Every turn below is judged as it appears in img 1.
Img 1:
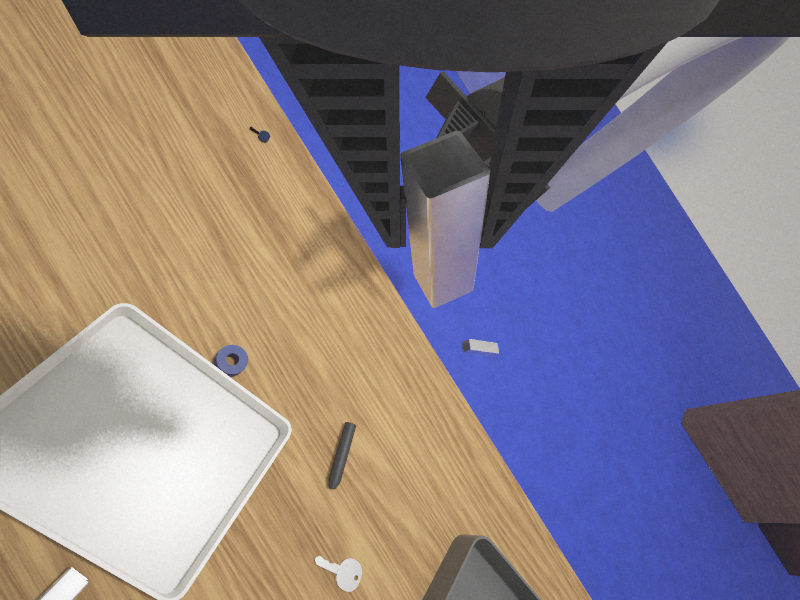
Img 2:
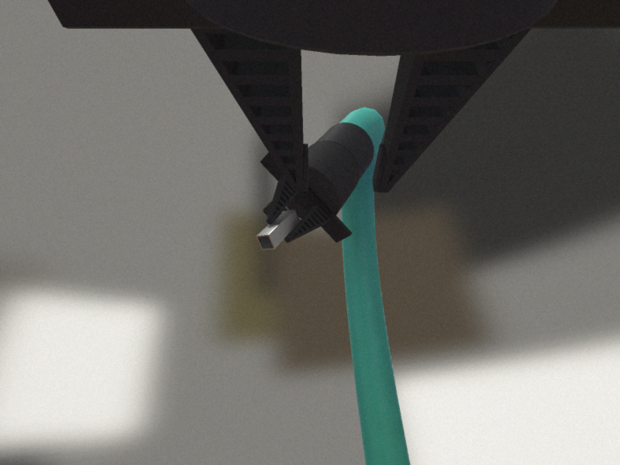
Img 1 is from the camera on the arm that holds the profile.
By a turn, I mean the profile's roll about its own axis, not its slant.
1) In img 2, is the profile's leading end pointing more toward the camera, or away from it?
Toward

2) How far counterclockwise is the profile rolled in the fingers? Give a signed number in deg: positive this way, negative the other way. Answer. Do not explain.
25.1

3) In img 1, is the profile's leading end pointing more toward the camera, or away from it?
Away

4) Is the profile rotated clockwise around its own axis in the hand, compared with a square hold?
No
